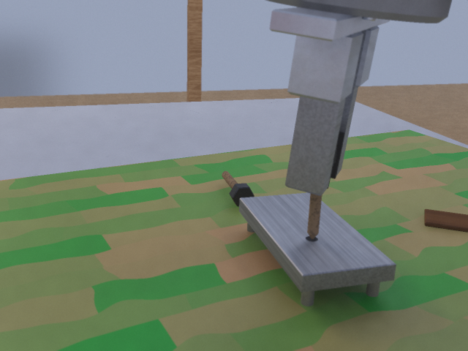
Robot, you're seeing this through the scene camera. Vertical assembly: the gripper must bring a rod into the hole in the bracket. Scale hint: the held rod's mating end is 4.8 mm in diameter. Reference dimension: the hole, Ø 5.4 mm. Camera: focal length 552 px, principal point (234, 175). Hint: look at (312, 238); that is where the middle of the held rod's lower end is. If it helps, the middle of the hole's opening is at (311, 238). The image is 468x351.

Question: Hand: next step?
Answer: It's lined up and straight, so guide it straight in.
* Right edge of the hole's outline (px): (318, 239)
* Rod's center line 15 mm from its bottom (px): (315, 206)
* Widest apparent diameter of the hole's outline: 13 px
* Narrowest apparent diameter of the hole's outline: 5 px
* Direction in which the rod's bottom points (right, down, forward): [-0.03, 0.94, 0.33]
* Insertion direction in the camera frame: [-0.03, 0.94, 0.33]
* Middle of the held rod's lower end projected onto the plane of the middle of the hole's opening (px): (312, 239)
